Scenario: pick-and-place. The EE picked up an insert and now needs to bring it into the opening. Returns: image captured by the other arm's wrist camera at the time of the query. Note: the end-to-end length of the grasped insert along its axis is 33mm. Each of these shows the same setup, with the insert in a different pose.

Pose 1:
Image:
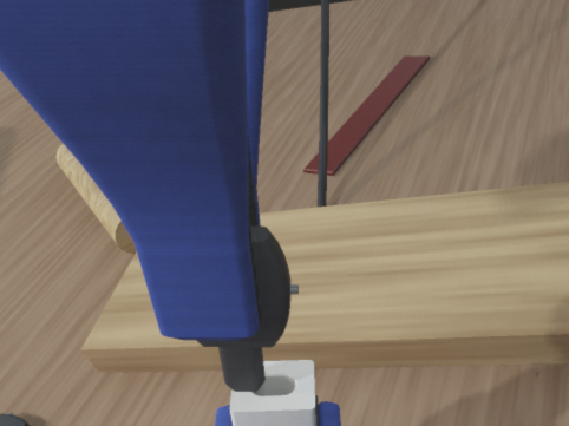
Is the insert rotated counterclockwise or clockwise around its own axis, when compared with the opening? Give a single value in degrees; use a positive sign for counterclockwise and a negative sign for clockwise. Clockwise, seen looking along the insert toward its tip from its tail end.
-2.8

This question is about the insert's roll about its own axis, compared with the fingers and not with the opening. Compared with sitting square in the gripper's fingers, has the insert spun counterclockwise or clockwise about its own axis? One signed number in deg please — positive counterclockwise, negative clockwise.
0.0

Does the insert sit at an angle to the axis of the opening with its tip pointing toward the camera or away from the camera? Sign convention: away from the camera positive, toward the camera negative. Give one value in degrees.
-0.2

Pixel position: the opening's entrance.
(273, 384)

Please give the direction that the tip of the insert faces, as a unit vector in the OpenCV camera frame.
[0.00, 0.76, 0.65]

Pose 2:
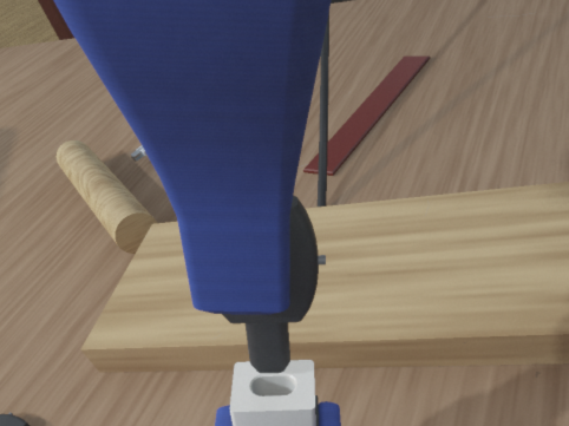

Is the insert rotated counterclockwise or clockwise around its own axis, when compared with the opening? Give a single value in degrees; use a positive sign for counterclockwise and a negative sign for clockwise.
-1.3

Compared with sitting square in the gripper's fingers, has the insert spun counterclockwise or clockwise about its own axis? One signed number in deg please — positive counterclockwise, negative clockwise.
0.1

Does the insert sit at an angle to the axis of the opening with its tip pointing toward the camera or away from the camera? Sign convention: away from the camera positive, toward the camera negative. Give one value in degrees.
-4.8

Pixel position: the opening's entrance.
(273, 384)

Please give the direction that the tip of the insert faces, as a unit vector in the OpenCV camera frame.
[0.01, 0.81, 0.59]

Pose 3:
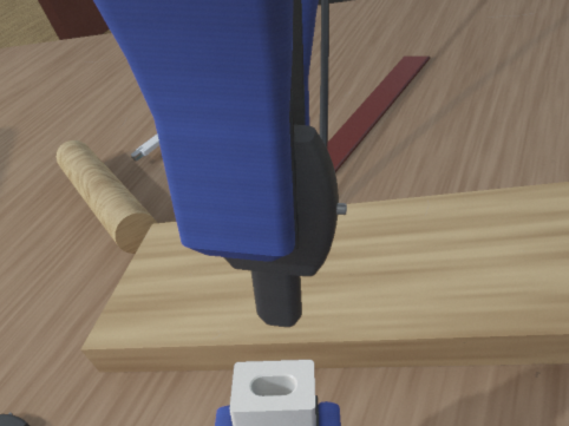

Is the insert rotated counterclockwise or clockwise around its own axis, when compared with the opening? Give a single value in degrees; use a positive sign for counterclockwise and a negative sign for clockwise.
-11.4

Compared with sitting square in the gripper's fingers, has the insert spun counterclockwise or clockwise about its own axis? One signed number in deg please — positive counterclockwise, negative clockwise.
0.0

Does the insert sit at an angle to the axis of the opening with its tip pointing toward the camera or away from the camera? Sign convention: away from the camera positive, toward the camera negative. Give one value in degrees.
3.9

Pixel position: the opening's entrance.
(273, 384)

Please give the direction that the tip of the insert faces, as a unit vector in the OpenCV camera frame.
[0.01, 0.71, 0.71]

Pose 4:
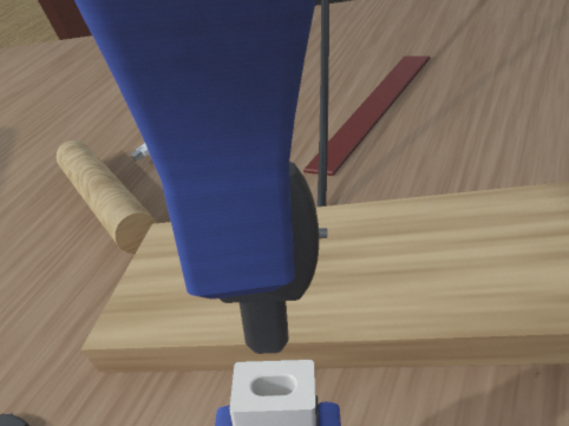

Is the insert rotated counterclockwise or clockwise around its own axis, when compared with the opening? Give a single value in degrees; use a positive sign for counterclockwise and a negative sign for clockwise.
0.0

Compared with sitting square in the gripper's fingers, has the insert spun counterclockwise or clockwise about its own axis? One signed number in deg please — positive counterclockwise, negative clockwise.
-9.2

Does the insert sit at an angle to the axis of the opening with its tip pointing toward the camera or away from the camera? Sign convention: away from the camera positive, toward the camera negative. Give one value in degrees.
0.1

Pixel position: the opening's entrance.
(273, 384)

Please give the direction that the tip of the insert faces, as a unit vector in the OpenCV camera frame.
[0.01, 0.75, 0.66]

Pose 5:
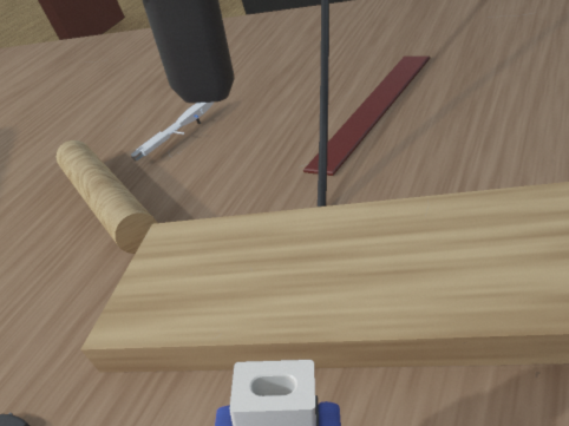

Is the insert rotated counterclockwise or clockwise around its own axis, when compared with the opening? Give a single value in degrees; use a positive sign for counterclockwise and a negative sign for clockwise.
-1.7

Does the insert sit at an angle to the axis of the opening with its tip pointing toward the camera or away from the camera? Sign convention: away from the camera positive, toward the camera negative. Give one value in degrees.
12.8

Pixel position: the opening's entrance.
(273, 384)

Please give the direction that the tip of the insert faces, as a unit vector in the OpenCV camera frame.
[0.06, 0.58, 0.81]

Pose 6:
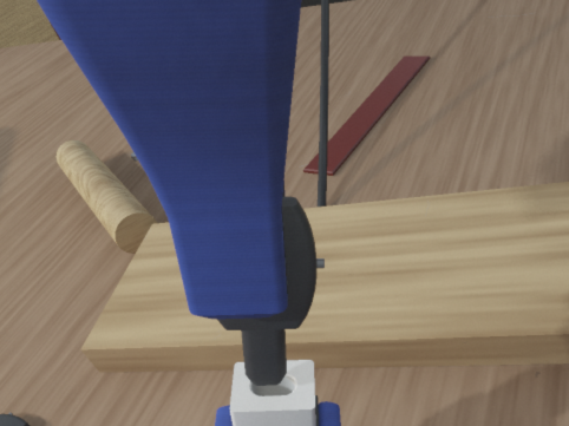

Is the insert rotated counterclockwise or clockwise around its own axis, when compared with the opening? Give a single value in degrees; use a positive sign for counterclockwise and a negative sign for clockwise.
0.0

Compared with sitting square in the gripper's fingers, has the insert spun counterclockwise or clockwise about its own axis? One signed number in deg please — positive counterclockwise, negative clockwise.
-0.1

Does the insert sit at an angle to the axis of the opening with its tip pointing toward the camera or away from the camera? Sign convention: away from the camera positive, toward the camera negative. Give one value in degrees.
-10.1

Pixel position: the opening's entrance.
(273, 384)

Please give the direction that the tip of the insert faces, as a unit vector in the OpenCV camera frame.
[0.00, 0.86, 0.51]

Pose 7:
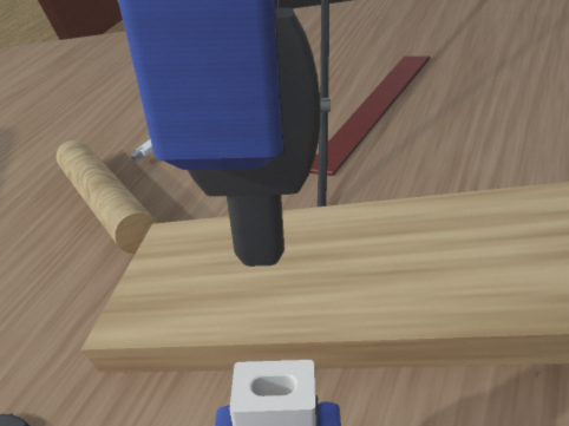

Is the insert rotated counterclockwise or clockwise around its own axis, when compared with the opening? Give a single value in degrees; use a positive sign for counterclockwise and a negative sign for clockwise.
0.0

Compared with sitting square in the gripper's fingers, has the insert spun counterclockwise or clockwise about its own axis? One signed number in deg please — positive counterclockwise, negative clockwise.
0.0

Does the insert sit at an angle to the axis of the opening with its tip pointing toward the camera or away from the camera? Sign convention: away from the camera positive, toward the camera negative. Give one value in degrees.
0.0

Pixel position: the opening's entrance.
(273, 384)

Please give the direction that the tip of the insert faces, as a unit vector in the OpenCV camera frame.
[0.01, 0.75, 0.66]
